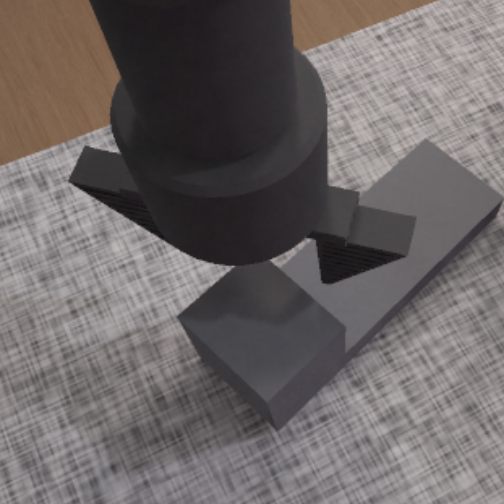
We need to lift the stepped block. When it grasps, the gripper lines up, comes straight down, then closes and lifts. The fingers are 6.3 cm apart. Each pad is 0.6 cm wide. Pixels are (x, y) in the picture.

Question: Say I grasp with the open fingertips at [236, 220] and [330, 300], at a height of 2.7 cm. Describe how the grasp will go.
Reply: The fingers miss it, and close on air.
